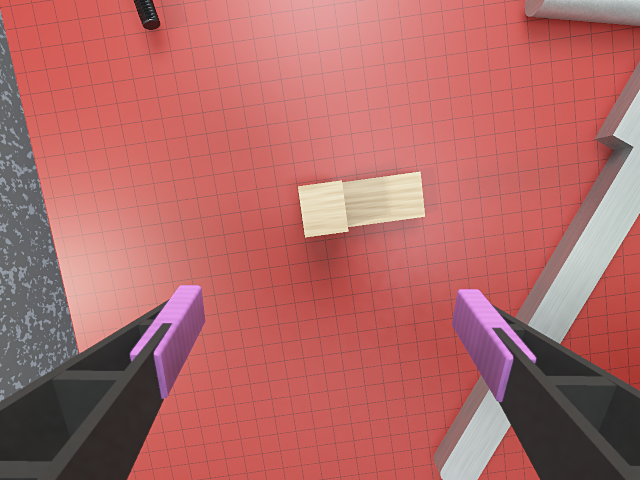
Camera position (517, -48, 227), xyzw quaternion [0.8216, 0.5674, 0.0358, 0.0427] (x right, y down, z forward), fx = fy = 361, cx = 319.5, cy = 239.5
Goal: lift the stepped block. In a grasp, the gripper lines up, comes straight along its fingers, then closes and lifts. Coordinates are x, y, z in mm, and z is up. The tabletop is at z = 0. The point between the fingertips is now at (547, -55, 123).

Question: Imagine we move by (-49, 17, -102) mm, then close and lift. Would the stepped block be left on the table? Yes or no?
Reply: Yes

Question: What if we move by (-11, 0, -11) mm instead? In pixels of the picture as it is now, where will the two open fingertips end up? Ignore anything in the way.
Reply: (201, 263) and (430, 267)

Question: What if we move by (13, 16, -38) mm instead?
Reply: (282, 293) and (465, 295)

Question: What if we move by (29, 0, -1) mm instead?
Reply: (242, 390) and (482, 392)

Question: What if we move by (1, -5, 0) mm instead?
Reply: (188, 313) and (437, 317)
